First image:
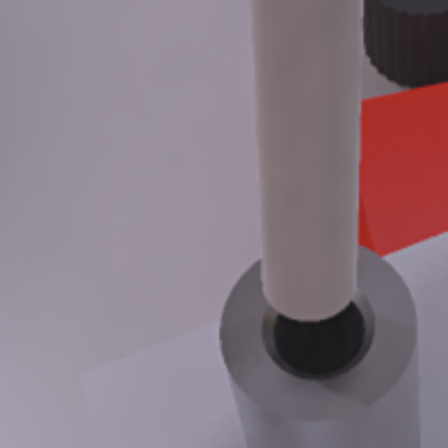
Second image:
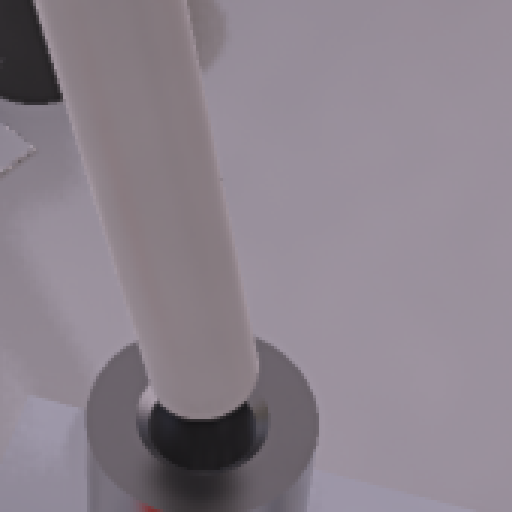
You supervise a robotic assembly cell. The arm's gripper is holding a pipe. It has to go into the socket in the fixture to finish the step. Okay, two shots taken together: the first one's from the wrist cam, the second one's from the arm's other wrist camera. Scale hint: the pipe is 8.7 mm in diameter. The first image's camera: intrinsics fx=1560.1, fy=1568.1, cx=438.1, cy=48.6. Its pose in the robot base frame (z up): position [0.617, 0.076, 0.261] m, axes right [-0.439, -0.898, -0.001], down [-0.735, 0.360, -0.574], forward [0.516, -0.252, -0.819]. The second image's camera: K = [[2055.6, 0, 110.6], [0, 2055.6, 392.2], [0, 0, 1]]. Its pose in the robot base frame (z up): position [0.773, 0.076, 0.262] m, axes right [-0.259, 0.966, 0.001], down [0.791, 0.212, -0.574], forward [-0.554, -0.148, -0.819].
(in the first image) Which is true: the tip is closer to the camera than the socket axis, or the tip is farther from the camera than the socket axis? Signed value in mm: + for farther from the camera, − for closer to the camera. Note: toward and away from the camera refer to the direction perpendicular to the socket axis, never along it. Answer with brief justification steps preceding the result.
The first image: tip at (309, 282), socket at (318, 326)
The second image: tip at (203, 369), socket at (202, 418)
Let g be the gap along the axis, d the offset away from the first image's camera, and s the offset to the right in the first image
s ≈ -0.2 mm
In the first image it looks 4.1 mm out along the axis: 0.43 g + 0.9 d = 4.1
In the second image it looks 3.8 mm out along the axis: 0.56 g - 0.74 d + 0.36 s = 3.8
Solving: g = 7.9 mm, d = 0.8 mm
Answer: 0.8

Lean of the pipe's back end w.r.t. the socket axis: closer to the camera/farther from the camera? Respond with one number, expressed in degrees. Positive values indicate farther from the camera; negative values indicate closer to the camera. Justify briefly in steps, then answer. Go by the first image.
If it were straight, the pipe would be seen about 27° from end-on
It's seen about 37° from end-on
Its back end leans 37 - 27 = 10° farther from the camera, so its tip points closer to the camera
Answer: 10

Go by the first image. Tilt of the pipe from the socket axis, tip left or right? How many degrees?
5 deg left
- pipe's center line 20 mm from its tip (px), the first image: (308, 134)
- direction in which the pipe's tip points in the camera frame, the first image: [-0.05, 0.72, 0.70]
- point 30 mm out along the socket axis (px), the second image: (218, 174)
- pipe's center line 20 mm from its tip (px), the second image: (168, 229)
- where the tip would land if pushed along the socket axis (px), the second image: (199, 426)
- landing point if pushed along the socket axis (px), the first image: (315, 319)
